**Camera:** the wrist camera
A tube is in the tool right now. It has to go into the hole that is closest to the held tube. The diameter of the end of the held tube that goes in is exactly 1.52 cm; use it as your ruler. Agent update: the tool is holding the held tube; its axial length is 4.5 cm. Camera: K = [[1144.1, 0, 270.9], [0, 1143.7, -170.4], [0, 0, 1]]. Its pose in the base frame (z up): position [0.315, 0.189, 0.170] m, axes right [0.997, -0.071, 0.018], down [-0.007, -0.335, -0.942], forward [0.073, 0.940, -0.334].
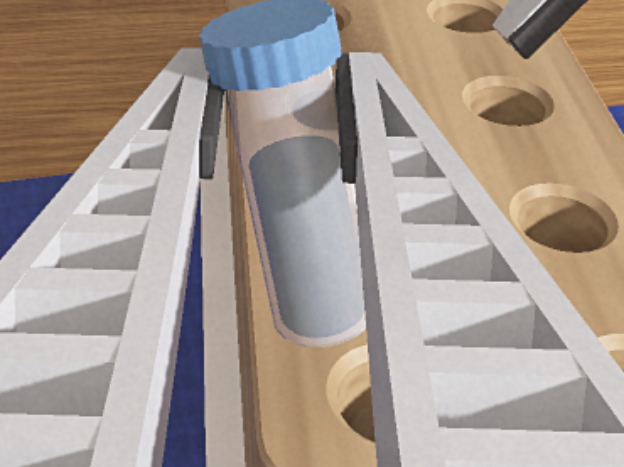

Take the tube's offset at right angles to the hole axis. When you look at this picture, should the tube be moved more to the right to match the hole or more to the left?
right
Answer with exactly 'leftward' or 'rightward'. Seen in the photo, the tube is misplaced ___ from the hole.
leftward
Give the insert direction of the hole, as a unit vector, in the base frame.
[0.00, 0.00, -1.00]
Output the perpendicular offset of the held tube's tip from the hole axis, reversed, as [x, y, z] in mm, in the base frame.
[9.4, -3.7, 0.0]
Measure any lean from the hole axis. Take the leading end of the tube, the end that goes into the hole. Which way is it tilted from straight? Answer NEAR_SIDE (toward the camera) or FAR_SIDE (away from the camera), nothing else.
NEAR_SIDE
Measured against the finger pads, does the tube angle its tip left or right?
Right
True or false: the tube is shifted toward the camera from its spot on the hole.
False
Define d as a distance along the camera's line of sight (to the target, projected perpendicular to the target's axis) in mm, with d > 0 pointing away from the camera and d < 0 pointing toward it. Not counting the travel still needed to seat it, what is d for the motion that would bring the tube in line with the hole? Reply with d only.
-1.9
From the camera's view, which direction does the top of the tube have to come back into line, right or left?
Right
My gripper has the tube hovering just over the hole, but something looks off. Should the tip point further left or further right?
Further left.
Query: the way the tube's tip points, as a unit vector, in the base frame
[0.19, -0.19, -0.96]
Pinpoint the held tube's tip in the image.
[326, 318]
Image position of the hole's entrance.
[391, 392]
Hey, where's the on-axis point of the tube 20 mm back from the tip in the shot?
[300, 190]
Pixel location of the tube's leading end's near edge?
[321, 347]
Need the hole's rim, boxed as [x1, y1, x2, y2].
[337, 351, 445, 437]
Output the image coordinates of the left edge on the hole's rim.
[337, 386]
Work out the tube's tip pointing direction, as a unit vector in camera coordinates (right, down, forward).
[0.19, 0.97, 0.16]
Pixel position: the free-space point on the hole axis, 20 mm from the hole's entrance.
[399, 280]
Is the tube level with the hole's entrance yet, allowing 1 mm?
No
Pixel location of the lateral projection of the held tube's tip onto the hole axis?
[395, 334]
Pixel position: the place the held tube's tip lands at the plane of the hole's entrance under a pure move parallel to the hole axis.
[324, 374]
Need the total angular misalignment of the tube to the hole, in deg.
15.9
